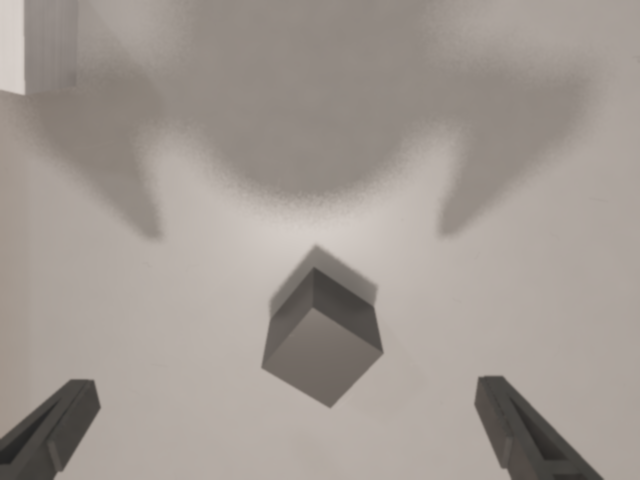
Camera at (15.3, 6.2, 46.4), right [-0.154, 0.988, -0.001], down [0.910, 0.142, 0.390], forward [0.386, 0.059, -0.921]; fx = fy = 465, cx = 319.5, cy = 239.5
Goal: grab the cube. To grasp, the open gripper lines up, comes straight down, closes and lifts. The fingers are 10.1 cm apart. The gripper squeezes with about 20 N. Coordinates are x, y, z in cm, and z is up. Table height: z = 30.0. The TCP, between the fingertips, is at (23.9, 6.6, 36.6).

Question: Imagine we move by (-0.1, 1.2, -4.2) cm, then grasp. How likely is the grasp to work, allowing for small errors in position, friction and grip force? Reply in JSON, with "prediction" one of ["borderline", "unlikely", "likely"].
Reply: {"prediction": "unlikely"}

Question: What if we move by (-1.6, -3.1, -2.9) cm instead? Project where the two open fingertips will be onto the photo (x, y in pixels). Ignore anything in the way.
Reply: (34, 275) and (362, 272)
